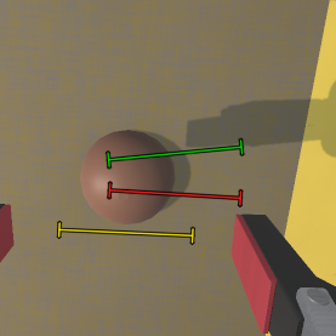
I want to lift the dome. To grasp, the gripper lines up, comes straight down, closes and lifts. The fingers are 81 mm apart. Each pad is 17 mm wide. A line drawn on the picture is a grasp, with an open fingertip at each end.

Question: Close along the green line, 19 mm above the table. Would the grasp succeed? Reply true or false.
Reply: false
